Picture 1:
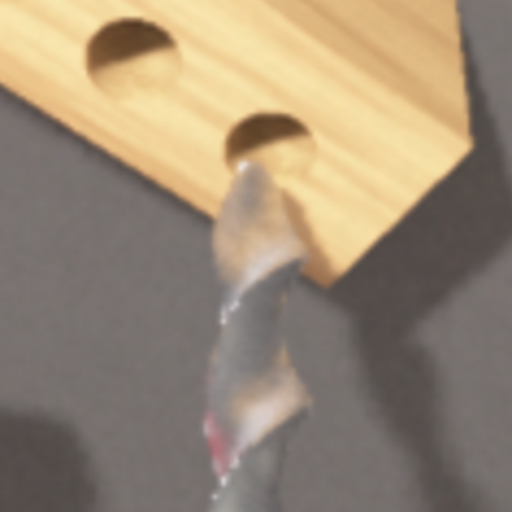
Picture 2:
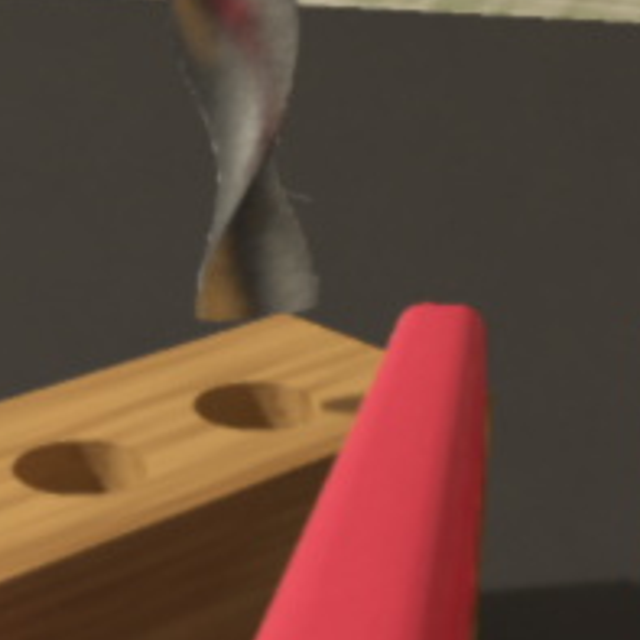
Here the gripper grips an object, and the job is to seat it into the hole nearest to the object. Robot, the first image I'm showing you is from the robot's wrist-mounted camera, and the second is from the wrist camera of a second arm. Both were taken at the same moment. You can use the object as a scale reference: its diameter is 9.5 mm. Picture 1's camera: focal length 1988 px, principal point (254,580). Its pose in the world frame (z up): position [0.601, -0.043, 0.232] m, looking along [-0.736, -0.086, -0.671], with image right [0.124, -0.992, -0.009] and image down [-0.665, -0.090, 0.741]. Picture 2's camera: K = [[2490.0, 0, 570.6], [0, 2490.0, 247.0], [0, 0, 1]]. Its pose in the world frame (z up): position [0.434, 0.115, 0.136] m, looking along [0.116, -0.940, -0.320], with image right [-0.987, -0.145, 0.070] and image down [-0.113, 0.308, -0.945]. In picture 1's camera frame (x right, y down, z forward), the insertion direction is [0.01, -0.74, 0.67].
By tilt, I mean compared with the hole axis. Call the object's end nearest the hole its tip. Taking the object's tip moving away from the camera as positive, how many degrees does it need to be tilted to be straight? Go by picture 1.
-7°

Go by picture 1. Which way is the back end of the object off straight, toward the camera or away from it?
Toward the camera, by 7°.
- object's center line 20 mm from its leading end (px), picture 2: (235,51)
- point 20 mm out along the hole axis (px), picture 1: (269,276)
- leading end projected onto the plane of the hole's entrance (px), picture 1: (262,151)
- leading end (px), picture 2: (258,308)
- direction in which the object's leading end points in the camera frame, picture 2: [0.05, 0.95, 0.32]
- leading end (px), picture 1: (261,201)
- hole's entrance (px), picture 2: (256,405)
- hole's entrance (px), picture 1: (270,151)
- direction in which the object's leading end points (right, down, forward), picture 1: [0.01, -0.66, 0.75]
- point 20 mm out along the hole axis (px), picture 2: (264,157)
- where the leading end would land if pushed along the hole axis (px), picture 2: (255,410)
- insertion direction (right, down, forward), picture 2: [-0.07, 0.94, 0.32]
